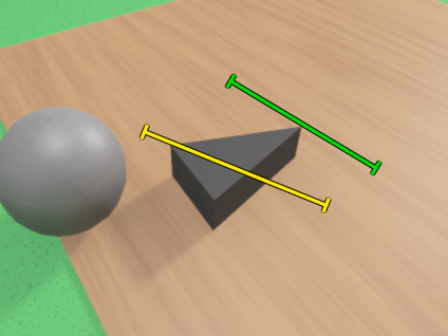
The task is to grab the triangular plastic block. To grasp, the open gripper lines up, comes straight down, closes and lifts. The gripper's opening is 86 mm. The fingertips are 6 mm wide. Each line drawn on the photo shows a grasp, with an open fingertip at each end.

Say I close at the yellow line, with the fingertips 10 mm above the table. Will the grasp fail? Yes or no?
No
